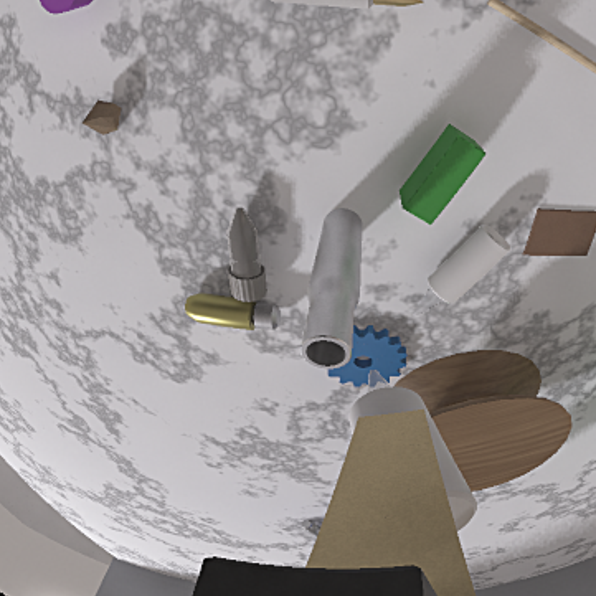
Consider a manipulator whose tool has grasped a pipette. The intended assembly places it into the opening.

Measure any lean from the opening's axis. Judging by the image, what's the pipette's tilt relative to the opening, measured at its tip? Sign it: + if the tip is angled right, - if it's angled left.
-8°

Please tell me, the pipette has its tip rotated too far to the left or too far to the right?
Too far to the left.

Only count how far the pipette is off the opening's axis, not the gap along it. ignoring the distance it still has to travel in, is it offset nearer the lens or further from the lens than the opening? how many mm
further from the lens, 3.8 mm

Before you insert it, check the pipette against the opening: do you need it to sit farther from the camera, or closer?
Closer

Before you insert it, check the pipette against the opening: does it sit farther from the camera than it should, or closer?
Farther

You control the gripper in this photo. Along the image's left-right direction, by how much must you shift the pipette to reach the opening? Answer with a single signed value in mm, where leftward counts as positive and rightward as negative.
+14.6 mm

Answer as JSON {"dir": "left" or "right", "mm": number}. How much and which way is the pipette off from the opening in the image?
{"dir": "right", "mm": 14.6}

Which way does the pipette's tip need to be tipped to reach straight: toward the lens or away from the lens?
Toward the lens, by 14°.

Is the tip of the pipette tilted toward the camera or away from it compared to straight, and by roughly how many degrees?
Away from the camera, 14°
